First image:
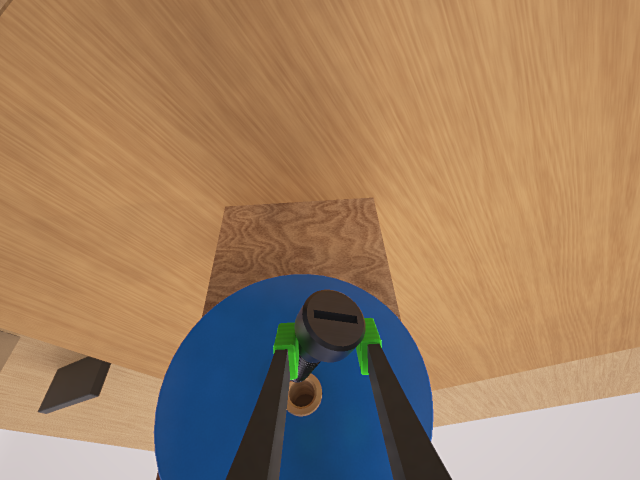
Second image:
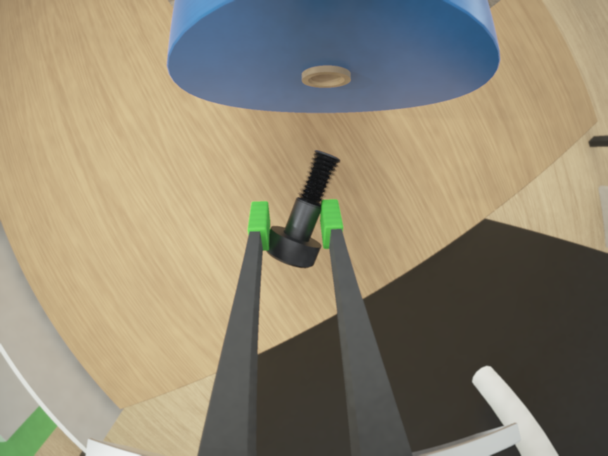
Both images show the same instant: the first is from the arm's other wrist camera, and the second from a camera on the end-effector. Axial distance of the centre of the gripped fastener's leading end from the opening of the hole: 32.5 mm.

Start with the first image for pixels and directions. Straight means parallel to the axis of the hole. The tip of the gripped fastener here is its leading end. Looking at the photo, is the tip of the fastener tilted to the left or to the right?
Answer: To the left.
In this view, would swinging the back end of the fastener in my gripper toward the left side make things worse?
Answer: No
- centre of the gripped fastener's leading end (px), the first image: (295, 368)
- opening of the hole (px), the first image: (301, 392)
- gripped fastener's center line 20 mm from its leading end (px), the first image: (310, 349)
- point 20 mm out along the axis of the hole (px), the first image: (297, 378)
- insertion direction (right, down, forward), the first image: [0.04, 0.66, 0.75]
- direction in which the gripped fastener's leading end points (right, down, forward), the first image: [-0.34, 0.64, 0.69]
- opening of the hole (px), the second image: (326, 80)
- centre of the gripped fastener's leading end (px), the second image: (327, 155)
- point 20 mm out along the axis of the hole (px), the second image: (327, 125)
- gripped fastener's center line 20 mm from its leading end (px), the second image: (310, 200)
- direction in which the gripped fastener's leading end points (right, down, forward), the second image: [0.36, -0.92, -0.16]
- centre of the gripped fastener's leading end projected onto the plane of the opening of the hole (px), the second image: (325, 80)
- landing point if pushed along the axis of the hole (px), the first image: (302, 392)
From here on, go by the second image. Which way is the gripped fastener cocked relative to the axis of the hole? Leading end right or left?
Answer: right
